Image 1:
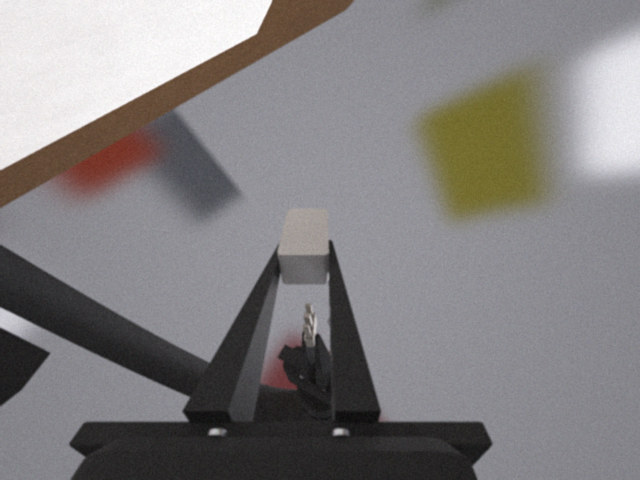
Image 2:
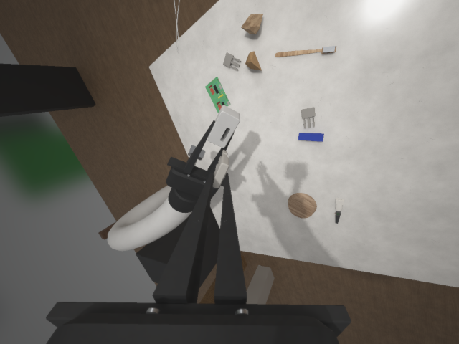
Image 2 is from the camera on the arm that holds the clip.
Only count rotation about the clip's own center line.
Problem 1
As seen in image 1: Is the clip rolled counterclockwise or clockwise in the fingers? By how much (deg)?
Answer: Counterclockwise, 23 degrees
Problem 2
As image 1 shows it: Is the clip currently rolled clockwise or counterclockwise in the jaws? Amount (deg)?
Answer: Counterclockwise, 23 degrees
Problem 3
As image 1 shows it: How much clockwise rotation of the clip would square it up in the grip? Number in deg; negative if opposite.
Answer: 23
